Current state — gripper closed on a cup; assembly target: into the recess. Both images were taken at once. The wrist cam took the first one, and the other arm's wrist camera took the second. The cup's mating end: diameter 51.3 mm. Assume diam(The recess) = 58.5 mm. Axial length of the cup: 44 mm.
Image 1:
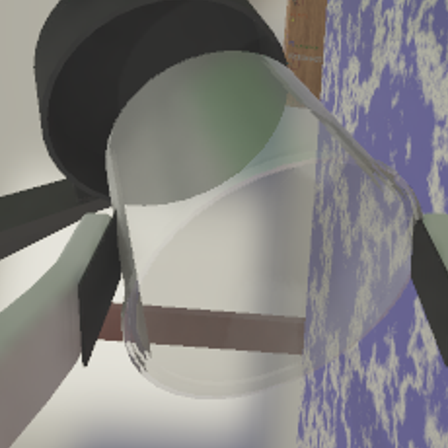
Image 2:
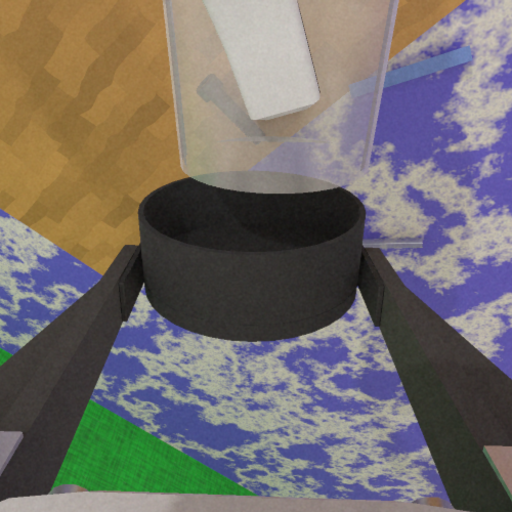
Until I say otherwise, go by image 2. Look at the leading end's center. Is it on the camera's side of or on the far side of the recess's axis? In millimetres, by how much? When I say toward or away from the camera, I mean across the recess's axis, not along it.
Far side, 7 mm

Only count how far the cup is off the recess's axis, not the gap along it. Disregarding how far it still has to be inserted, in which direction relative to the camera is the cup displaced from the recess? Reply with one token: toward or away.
away
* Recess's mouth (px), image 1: (173, 107)
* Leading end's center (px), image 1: (214, 144)
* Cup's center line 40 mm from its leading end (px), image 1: (276, 270)
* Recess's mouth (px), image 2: (250, 204)
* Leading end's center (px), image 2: (273, 161)
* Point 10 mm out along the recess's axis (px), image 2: (251, 169)
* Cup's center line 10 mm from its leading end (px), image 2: (274, 125)
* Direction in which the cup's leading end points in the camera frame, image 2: [0.01, 0.89, 0.46]
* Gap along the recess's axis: 10 mm
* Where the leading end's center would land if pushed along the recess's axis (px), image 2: (272, 195)
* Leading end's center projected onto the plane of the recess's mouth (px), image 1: (202, 120)
